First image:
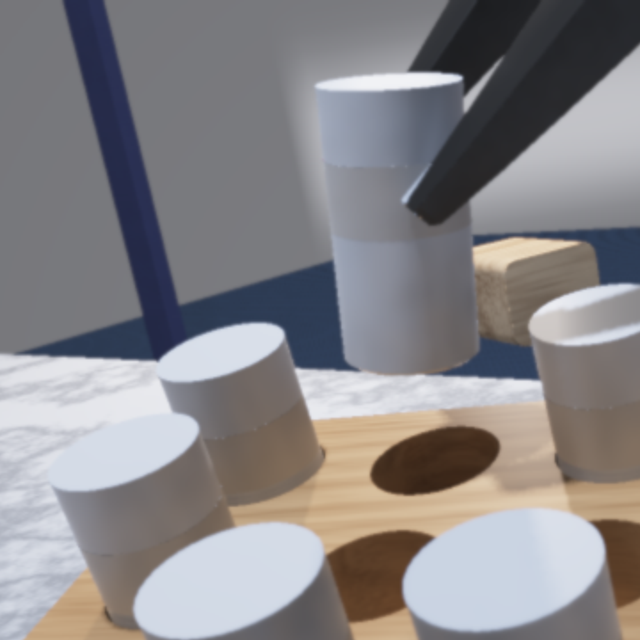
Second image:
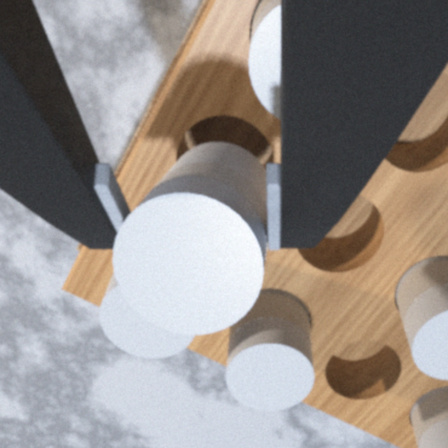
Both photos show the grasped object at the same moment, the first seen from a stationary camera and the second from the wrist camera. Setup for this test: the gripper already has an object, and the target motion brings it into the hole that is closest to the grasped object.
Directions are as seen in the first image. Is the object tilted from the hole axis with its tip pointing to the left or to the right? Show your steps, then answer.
Tip at (412, 355)
50 mm back along its center line: (390, 94)
If it were straight, that would be at (344, 104)
The difference has a component of 46.9 px to the right
At about 5.58 px/mm, that's 46.9 / 5.58 = 8.4 mm
Its tail end leans asin(8.4 / 50) = 10° that way, so its tip points to the left
=> left

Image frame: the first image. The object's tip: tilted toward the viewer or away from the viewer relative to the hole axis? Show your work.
If it were straight, the object would be seen about 67° from end-on
It's seen about 72° from end-on
Its tail end leans 72 - 67 = 5° away from the viewer, so its tip points toward the viewer
=> toward

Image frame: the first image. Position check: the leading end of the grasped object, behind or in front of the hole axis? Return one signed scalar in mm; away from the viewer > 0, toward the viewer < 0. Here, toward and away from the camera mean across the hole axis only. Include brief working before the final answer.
The first image: tip at (412, 355), hole at (435, 459)
The second image: tip at (221, 195), hole at (225, 165)
Let g be the gap along the axis, d the offset away from the first image's camera, and s the offset to the right in the first image
s ≈ 1.1 mm
In the first image it looks 20.8 mm out along the axis: 0.89 g + 0.46 d = 20.8
In the second image it looks -0.1 mm across the axis (right is positive): -1.0 d - 0.02 s = -0.1
Solving: g = 23.3 mm, d = 0.1 mm
=> 0.1
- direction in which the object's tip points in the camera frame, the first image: [0.04, 0.93, 0.37]
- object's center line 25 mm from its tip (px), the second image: (208, 224)
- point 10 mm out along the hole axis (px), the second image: (223, 179)
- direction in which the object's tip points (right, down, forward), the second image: [-0.01, -0.46, 0.89]
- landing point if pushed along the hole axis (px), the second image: (226, 161)
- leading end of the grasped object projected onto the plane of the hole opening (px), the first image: (440, 457)
